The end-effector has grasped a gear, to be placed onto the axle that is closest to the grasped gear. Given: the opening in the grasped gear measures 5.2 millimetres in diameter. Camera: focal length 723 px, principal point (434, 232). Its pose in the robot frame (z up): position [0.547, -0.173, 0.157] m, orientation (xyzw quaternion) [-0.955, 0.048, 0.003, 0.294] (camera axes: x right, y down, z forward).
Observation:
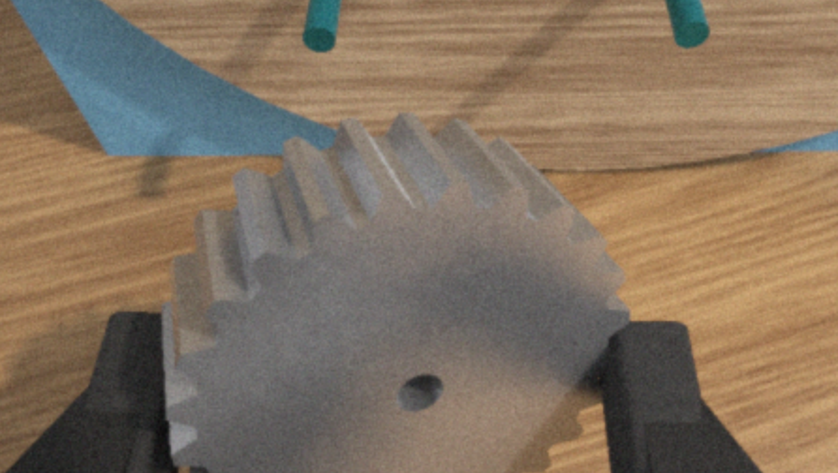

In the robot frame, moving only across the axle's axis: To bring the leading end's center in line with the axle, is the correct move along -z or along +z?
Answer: +z

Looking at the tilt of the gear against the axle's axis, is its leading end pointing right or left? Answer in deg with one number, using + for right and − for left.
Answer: -15.8

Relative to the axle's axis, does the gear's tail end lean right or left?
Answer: Right

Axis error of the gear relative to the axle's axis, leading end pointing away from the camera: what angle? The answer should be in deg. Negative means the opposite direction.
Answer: 25.7

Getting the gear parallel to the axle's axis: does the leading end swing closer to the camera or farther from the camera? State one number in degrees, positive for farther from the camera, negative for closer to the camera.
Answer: -25.7

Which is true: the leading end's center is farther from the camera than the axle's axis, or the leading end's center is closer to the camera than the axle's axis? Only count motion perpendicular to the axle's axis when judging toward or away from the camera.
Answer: Farther

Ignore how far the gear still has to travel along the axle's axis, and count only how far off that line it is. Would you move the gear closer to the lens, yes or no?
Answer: Yes

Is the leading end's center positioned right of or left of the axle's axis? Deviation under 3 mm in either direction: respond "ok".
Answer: Right

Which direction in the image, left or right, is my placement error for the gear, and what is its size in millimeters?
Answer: Right, 12.1 mm

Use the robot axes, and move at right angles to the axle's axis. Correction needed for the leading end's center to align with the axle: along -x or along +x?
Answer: -x

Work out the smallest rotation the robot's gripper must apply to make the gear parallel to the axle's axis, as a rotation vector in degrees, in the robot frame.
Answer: [21, -2, -21]

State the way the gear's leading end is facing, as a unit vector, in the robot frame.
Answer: [-0.26, 0.90, -0.35]
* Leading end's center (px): (380, 303)
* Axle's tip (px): (319, 40)
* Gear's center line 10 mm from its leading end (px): (403, 356)

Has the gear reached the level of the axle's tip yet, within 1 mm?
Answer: No
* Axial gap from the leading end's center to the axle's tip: 42.6 mm
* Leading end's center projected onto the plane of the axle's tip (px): (396, 62)
